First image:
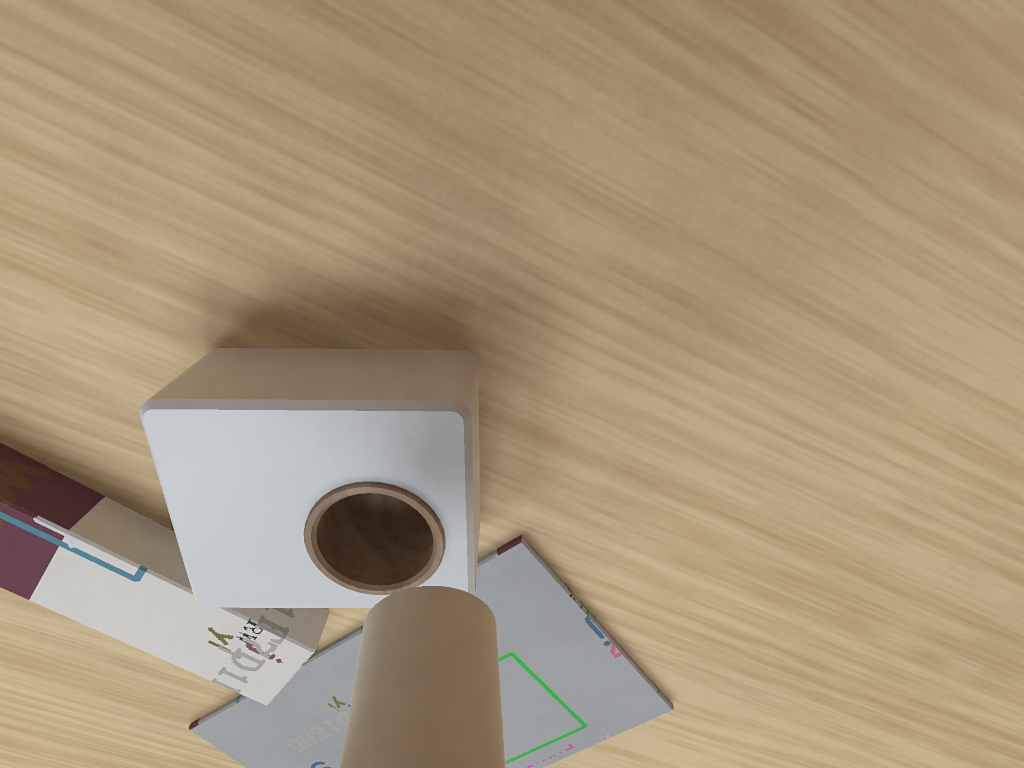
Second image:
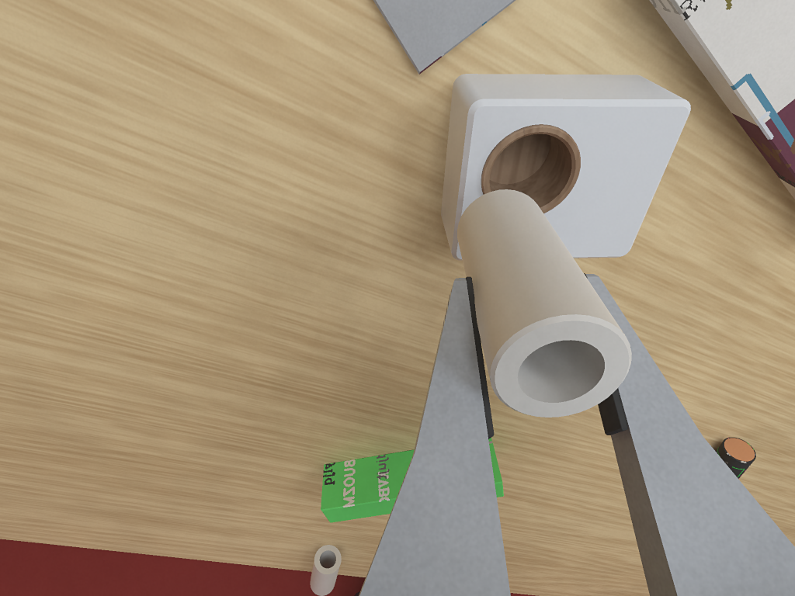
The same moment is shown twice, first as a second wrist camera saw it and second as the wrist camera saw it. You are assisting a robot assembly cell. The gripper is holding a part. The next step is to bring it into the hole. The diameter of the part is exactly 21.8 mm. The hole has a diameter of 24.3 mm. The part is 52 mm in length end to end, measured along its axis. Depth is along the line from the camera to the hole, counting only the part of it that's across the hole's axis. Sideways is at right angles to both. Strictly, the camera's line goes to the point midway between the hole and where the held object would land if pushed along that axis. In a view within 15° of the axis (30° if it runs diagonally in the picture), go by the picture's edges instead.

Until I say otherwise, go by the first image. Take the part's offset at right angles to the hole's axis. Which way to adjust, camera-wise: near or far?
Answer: Far.

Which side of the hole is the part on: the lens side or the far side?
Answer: the lens side

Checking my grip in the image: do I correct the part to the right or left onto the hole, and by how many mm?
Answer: Left, 13.6 mm

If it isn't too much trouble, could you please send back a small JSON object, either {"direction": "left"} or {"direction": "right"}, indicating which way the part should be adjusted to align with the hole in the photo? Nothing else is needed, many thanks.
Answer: {"direction": "left"}

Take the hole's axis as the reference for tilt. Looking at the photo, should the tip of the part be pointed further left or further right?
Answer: It should be pointed further right.

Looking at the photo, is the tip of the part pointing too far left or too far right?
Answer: It's pointing too far left.

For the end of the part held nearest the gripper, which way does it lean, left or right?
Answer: right

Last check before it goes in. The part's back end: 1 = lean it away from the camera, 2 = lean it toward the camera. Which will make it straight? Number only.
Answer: 2
